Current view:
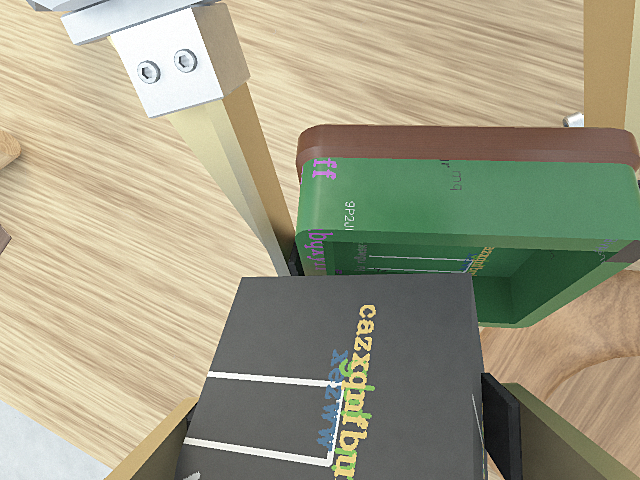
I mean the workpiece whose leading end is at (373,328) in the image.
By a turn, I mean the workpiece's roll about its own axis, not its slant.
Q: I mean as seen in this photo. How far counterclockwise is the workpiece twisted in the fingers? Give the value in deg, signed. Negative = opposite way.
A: 15
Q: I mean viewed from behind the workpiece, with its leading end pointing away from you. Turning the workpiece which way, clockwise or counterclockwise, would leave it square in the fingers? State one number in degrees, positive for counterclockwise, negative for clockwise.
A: -15
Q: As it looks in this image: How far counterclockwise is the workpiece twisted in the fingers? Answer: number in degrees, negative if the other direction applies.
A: 15
